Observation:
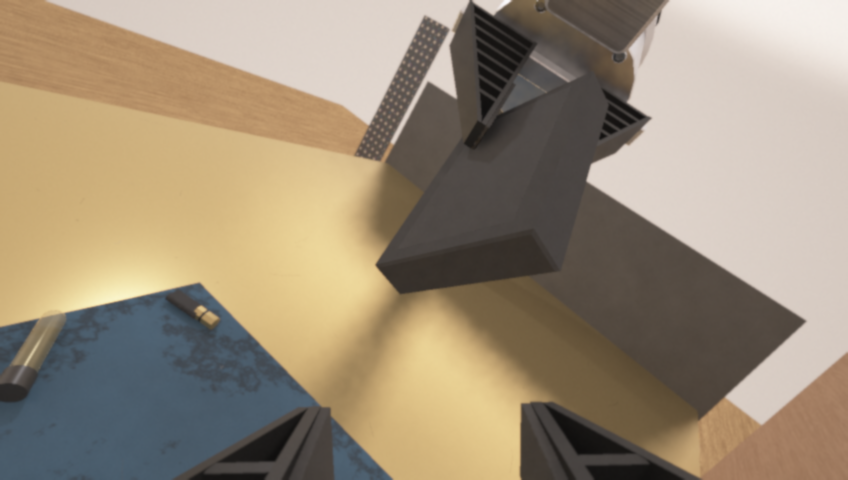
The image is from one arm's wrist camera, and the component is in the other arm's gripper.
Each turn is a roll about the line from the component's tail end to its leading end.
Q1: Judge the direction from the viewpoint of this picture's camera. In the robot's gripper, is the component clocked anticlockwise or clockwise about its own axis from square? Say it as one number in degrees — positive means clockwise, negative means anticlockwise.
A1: 29

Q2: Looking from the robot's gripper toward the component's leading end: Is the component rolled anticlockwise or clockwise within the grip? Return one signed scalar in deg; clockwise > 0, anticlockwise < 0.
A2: -29

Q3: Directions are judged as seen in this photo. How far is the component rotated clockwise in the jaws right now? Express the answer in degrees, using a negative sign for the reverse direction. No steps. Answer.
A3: 29

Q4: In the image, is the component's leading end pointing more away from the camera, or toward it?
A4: Toward
